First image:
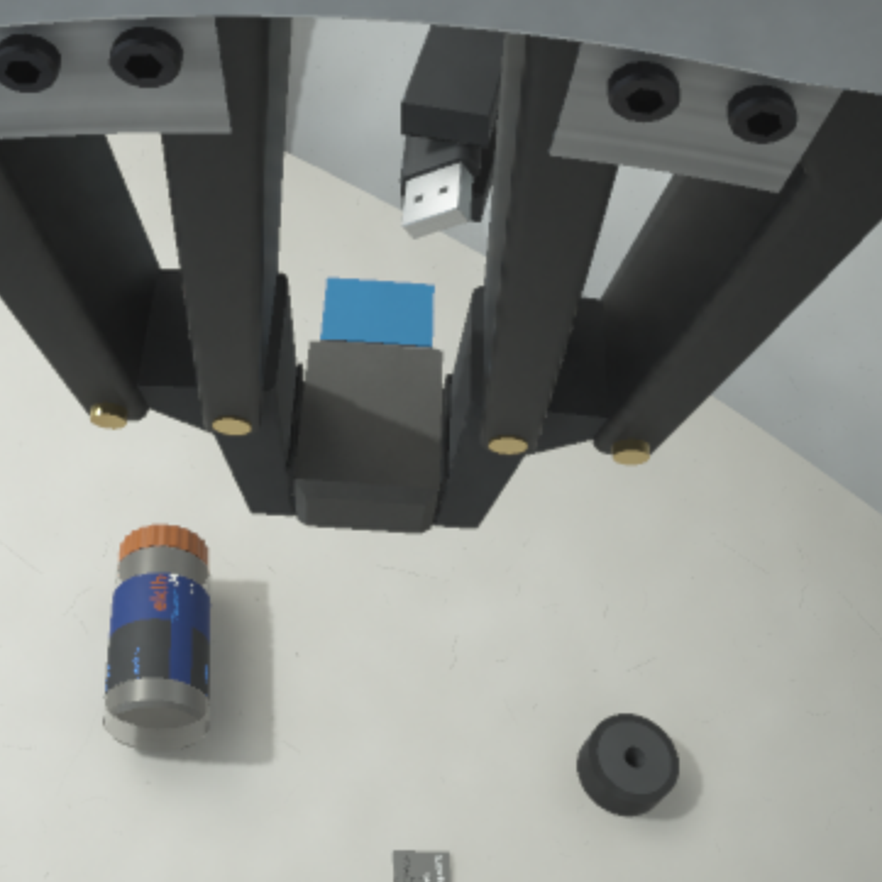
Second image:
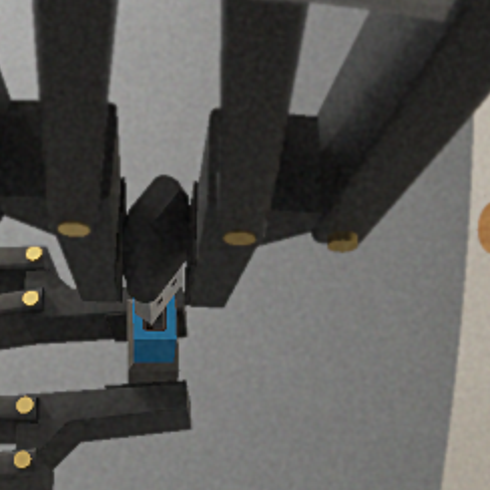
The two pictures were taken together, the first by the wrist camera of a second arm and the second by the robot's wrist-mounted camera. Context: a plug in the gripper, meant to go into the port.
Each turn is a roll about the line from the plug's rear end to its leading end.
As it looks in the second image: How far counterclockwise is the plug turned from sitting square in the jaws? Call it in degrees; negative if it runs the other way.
-32
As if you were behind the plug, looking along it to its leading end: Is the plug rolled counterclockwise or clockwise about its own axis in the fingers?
clockwise
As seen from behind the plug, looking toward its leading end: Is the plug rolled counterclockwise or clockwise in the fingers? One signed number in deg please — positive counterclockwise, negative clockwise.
-32
